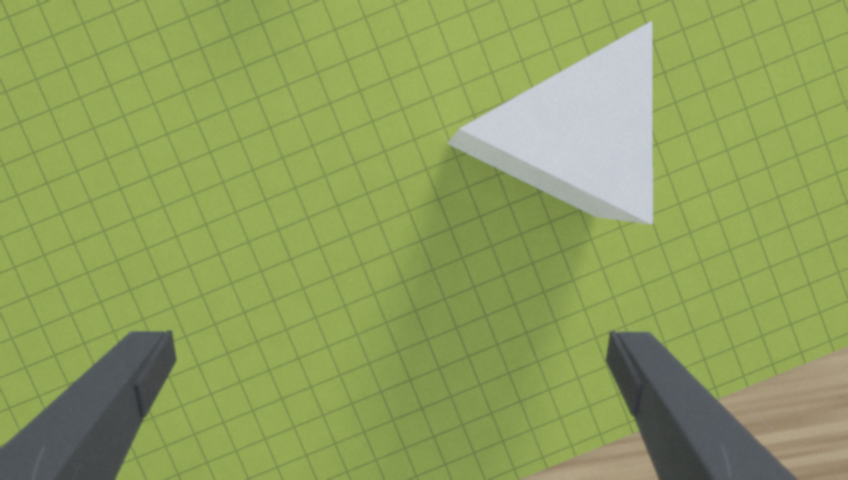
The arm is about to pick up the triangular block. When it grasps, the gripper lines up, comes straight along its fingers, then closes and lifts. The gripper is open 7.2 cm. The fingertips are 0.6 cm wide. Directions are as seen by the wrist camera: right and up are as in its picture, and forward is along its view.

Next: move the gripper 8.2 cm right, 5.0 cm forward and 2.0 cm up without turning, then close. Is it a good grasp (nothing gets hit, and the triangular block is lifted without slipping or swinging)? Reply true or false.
false
